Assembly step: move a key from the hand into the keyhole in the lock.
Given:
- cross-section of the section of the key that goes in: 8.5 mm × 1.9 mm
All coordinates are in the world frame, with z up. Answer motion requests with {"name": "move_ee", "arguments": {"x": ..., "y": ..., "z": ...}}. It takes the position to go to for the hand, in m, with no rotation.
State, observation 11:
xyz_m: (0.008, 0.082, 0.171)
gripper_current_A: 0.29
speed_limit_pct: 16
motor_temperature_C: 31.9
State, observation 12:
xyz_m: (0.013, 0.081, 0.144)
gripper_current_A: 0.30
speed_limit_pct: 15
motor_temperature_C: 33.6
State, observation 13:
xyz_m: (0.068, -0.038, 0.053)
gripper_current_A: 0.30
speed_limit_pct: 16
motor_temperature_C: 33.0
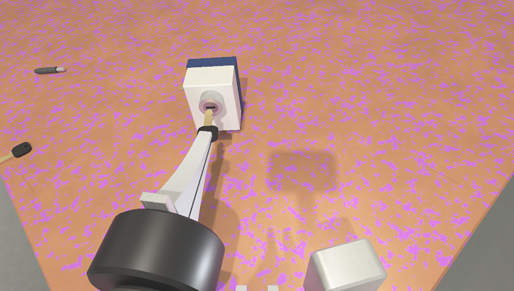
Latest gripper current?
0.30 A

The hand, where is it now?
(0.068, -0.038, 0.053)

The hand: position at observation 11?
(0.008, 0.082, 0.171)
